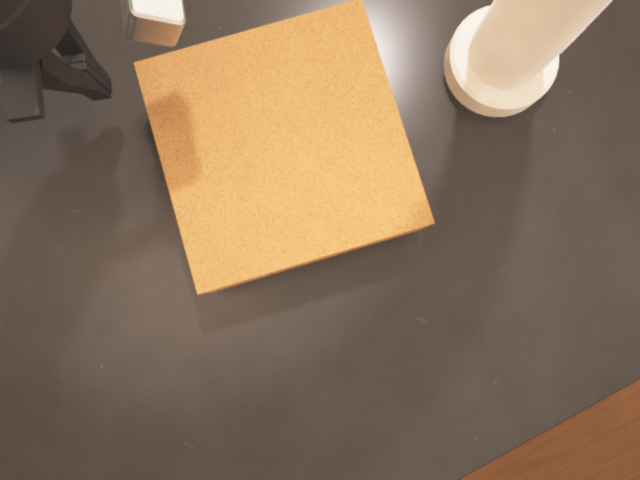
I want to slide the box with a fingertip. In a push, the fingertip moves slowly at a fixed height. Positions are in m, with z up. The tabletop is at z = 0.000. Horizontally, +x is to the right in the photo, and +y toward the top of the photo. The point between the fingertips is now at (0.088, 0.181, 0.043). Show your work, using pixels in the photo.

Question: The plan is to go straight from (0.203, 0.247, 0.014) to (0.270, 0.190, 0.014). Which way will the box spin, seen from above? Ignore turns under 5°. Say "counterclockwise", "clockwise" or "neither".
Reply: Center of mass: (284, 151)
Path: (261, 27) to (341, 93)
Looking along the push, its line passes 0.069 m left of the center of mass.
Pushing on the left turns it clockwise.
Answer: clockwise
